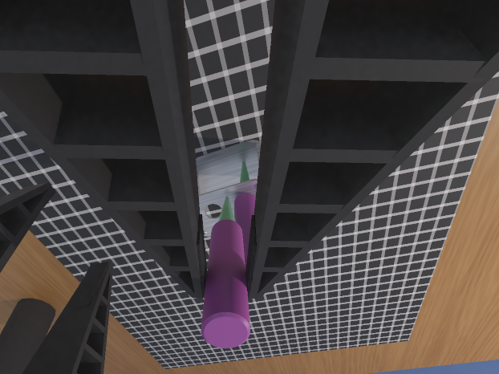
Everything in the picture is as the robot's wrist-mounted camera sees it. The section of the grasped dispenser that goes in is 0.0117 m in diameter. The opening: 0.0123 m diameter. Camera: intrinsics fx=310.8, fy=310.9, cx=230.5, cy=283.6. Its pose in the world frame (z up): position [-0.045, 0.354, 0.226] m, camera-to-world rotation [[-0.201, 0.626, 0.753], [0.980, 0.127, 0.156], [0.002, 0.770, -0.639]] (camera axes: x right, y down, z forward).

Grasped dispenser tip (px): (227, 198)
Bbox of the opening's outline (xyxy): [204, 203, 222, 218]
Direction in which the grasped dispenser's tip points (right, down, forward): [-0.01, -0.57, 0.82]
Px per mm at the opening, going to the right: 1.5
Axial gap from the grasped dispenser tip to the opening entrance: 3.2 mm
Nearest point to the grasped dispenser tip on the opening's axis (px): (213, 214)
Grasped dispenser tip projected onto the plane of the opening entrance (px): (227, 195)
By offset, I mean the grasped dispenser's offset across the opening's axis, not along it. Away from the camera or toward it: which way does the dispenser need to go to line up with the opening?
away
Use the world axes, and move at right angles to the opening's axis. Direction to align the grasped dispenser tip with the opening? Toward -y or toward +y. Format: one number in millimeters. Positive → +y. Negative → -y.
-6.7
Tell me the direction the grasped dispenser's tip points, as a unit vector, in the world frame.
[0.26, 0.05, -0.96]
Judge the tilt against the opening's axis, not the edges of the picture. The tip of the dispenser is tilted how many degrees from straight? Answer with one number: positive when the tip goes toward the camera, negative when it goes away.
-15°
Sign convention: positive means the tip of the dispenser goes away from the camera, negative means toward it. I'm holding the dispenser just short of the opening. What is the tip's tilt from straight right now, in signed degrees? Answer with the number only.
15
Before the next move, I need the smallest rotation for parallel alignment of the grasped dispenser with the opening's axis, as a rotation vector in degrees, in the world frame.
[-3, 15, 0]
